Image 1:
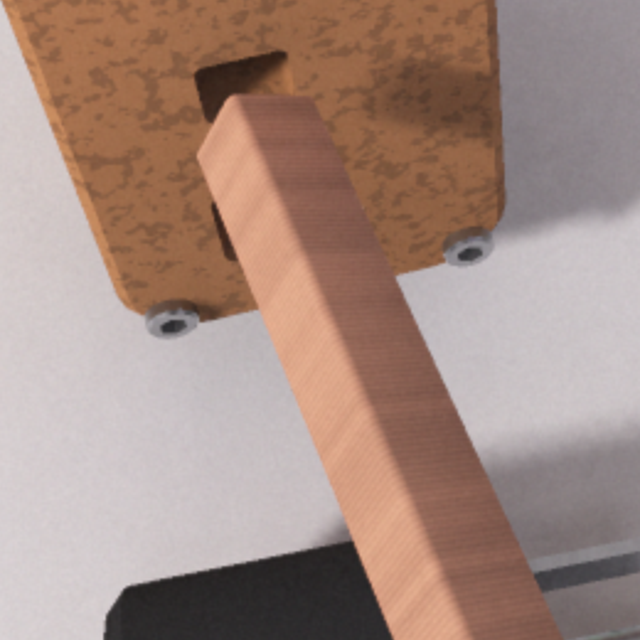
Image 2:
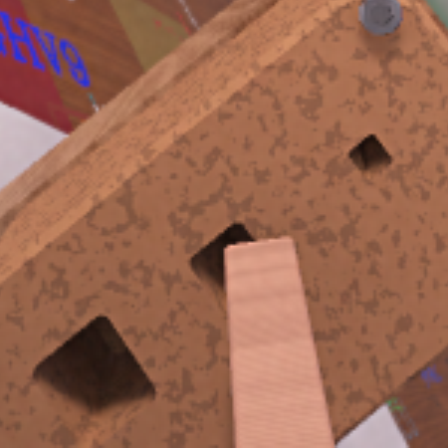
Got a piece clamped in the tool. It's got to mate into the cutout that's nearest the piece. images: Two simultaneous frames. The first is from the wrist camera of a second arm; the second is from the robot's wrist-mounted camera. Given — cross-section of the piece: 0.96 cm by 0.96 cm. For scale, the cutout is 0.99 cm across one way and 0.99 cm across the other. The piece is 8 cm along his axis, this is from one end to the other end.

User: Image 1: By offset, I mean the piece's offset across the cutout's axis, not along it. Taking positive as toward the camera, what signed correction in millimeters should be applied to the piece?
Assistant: -6 mm

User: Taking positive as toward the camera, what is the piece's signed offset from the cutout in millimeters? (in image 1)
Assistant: +6 mm

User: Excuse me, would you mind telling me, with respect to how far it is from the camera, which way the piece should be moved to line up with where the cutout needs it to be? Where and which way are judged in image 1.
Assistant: Farther from the camera

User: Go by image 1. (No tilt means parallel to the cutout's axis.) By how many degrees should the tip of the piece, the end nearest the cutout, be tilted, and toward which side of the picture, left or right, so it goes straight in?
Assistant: 8° to the right

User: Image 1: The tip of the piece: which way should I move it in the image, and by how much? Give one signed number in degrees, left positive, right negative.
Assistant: -8°

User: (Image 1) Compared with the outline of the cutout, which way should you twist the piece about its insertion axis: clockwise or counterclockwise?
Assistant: Twist it counterclockwise.

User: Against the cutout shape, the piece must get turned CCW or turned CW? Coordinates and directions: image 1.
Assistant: CCW

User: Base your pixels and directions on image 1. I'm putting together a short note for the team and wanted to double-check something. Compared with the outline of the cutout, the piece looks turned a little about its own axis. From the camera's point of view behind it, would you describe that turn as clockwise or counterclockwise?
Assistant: Clockwise
